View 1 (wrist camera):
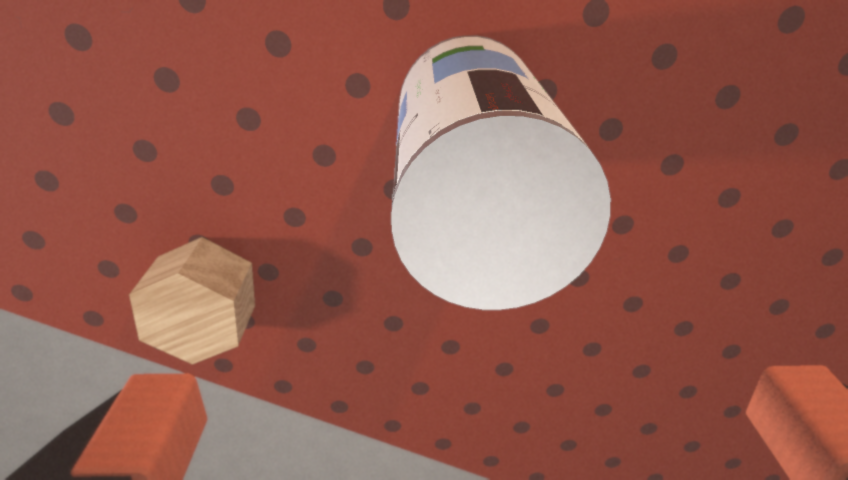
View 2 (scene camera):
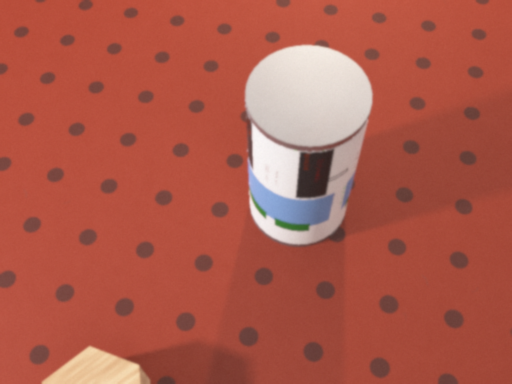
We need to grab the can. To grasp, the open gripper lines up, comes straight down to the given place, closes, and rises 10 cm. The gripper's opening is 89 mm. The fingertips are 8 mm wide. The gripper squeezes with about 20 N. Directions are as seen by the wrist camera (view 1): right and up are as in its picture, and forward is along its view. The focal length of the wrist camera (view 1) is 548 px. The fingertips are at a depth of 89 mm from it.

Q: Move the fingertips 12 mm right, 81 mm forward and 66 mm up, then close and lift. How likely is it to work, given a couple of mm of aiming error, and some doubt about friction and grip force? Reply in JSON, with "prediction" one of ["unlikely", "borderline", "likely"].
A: {"prediction": "unlikely"}

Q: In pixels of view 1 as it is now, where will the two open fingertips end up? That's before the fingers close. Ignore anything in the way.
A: [346, 109] and [633, 108]
